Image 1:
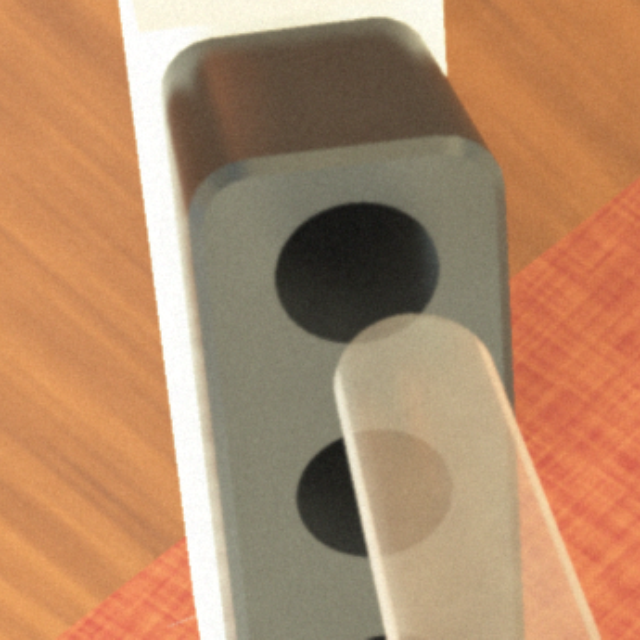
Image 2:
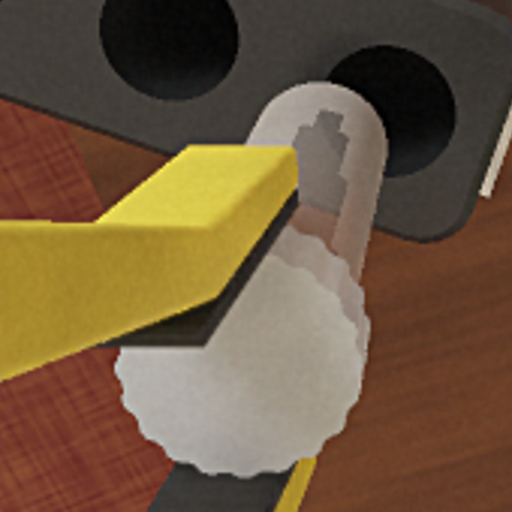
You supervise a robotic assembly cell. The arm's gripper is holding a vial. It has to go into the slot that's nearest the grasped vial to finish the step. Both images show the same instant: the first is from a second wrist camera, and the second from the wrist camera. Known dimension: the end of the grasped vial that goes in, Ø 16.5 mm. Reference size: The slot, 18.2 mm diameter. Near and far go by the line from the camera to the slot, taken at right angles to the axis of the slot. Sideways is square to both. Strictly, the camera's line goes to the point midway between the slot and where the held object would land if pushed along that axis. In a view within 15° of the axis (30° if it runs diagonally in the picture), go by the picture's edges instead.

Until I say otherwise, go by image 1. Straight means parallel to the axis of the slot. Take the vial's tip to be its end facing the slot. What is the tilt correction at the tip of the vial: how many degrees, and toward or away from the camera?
6° toward the camera

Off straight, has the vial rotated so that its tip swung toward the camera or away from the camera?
Away from the camera

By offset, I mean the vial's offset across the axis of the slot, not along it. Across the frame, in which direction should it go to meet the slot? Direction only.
left

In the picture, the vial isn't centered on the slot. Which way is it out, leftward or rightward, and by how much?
Rightward, 1.5 mm

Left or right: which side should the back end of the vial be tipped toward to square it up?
Right

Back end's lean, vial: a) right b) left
b

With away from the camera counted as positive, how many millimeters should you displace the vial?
-6.3 mm
